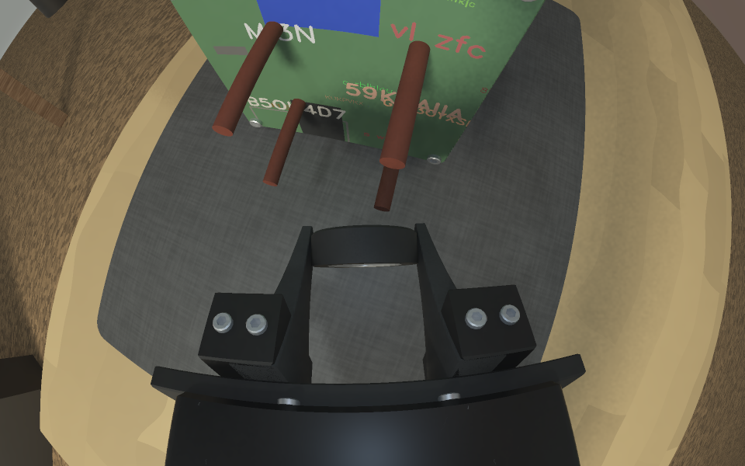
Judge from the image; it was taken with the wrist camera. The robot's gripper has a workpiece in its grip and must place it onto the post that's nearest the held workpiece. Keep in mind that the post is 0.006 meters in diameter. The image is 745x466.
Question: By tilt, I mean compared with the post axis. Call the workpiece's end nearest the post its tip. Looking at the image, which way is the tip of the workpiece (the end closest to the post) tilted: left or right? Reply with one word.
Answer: left
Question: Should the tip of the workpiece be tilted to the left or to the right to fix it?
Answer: The tip should be tilted to the right.
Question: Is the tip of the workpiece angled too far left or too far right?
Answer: Too far left
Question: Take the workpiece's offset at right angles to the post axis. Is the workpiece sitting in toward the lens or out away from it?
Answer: in
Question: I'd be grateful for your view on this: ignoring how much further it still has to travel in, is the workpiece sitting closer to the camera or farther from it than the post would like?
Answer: closer
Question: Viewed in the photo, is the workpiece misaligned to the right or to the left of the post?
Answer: Left
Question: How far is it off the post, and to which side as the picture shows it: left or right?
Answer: 4.0 mm to the left
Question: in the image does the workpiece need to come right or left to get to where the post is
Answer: right
